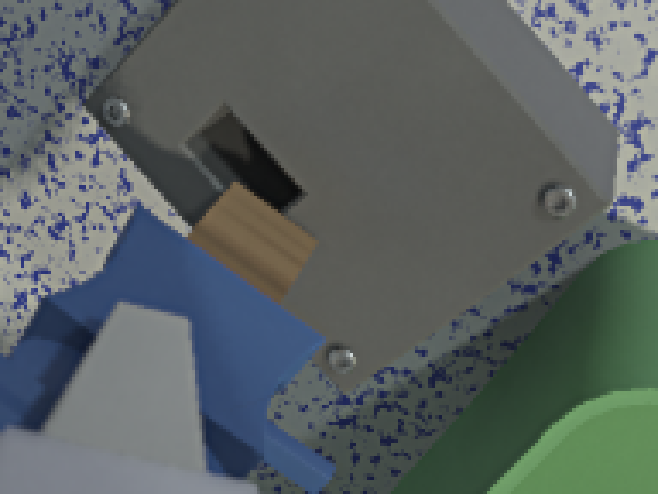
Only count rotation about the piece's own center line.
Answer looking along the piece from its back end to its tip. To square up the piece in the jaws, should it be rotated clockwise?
No
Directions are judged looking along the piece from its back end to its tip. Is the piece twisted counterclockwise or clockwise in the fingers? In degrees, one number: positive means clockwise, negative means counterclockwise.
15
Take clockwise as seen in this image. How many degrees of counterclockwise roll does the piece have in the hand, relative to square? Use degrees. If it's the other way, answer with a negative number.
-15
